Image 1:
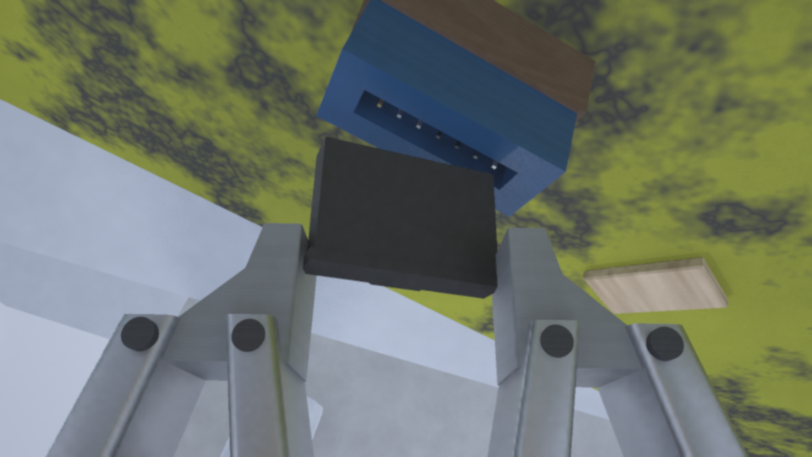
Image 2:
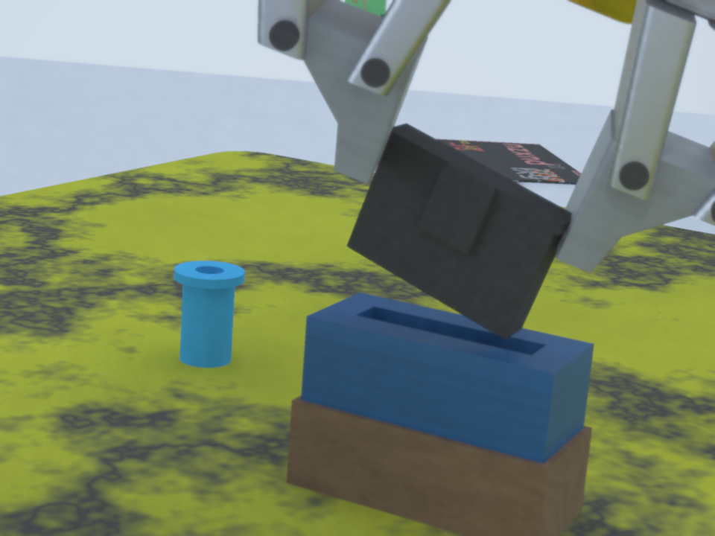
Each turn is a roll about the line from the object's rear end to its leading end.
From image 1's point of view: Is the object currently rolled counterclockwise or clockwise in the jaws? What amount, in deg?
clockwise, 21 degrees
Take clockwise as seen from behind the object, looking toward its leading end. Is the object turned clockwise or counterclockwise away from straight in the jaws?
clockwise
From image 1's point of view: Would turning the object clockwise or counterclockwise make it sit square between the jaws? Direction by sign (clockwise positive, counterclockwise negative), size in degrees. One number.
-21
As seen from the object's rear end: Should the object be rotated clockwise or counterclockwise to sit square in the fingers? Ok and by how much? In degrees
counterclockwise, 21 degrees
